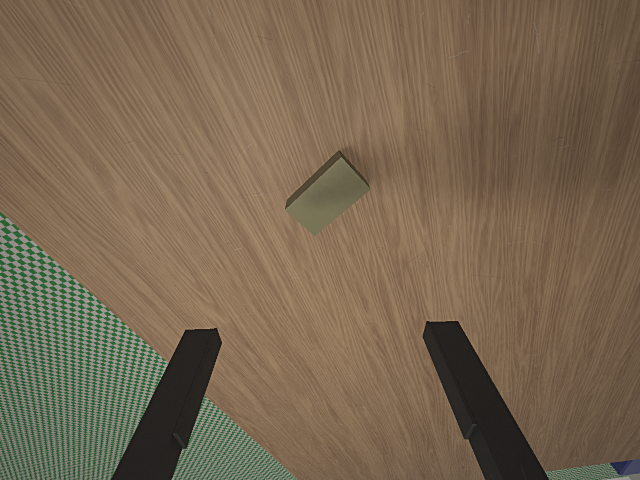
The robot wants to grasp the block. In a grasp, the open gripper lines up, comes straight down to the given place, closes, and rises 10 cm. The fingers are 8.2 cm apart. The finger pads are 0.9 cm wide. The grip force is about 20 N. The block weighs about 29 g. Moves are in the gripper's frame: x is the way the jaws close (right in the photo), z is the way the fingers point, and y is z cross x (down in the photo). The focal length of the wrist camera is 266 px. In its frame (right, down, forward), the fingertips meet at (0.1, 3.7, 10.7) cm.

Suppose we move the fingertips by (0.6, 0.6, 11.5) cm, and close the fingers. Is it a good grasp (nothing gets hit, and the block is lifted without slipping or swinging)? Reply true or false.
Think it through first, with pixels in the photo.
Open fingertips: (273, 216) and (378, 212)
Their height above the table: 0.9 cm
Way in: clear.
The fingers overlap it by 1.0 cm from their tips.
They meet a corner or a slope.
That's too steep for friction to hold.
Answer: false
